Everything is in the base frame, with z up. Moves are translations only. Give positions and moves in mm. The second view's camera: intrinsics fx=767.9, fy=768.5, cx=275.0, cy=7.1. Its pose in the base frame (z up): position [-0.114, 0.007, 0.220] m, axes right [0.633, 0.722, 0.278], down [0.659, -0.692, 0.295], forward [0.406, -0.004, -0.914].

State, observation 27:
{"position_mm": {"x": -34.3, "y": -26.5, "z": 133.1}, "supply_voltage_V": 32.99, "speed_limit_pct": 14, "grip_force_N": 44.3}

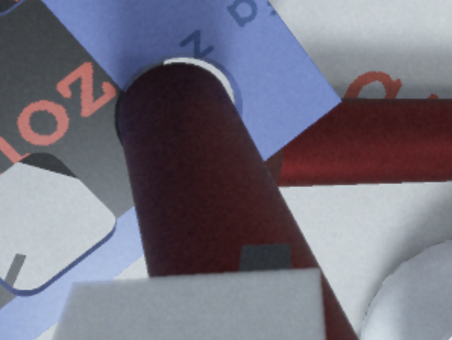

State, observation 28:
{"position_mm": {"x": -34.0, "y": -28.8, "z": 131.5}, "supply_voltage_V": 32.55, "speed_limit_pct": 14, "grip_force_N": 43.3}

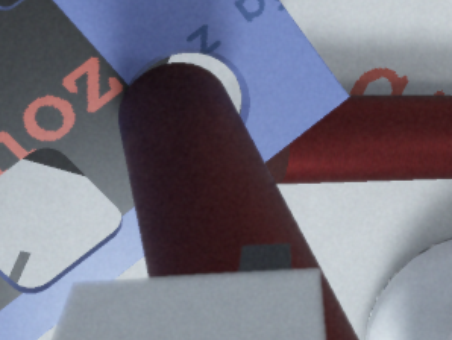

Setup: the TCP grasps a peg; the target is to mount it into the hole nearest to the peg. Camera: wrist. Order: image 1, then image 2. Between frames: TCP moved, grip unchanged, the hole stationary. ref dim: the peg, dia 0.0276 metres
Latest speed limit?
14%
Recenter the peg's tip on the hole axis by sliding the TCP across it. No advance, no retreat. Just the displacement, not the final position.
{"x": 1.3, "y": 2.8, "z": 0.0}
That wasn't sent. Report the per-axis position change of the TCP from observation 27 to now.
{"x": 0.3, "y": -2.3, "z": -1.6}
